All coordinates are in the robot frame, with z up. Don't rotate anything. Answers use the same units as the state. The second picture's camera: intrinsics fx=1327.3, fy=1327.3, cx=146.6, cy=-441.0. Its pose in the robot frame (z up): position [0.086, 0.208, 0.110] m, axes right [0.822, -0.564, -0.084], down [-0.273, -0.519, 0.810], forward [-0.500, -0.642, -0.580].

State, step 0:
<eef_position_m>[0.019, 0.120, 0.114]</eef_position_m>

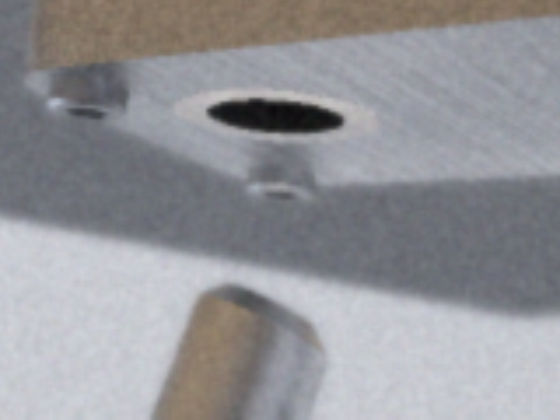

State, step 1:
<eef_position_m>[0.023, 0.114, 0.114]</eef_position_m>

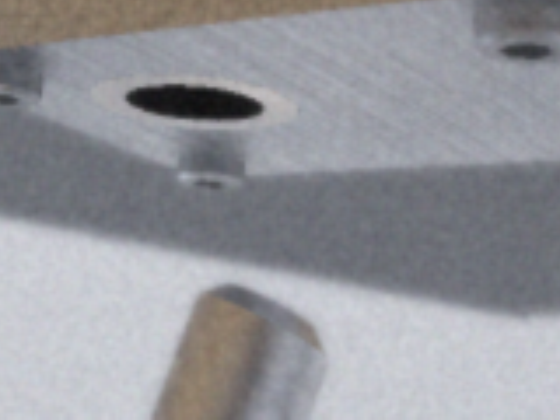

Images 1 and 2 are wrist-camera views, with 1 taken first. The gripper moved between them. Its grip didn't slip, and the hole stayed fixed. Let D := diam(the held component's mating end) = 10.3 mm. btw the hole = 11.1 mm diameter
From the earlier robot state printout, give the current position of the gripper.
[0.023, 0.114, 0.114]
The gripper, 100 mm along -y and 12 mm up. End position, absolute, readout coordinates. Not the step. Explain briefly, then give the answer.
Now at [0.023, 0.114, 0.114]
Move by [0.000, -0.100, 0.012]
x: 0.023 + 0.000 = 0.023
y: 0.114 - 0.100 = 0.014
z: 0.114 + 0.012 = 0.126
Answer: [0.023, 0.014, 0.126]
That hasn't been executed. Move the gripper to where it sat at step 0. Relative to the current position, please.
[-0.004, 0.006, 0.000]
